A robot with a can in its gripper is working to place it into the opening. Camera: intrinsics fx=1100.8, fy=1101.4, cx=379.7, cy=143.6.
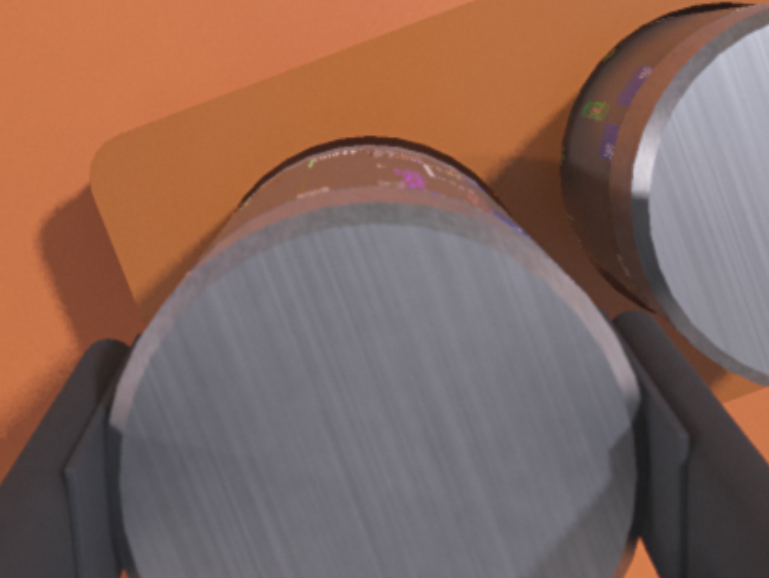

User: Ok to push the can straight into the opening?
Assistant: Yes. It's lined up and straight, so slide it straight in.
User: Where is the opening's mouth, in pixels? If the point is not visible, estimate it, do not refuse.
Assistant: [370, 298]
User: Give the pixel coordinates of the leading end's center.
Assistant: [370, 305]
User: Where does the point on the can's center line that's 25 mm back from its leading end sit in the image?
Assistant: [371, 342]
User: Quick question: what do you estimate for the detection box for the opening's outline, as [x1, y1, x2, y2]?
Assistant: [208, 136, 532, 456]
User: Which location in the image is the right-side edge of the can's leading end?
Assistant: [519, 305]
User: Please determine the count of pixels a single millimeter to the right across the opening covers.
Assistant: 5.4
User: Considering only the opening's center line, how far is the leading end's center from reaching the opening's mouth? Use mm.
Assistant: Unclear from nearly end-on: about 4 to 26 mm. A look from the side would help.
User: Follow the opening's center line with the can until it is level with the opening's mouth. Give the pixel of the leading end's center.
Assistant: [369, 293]
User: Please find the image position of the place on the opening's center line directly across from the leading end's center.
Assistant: [371, 310]
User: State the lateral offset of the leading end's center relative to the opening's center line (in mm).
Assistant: 1 mm
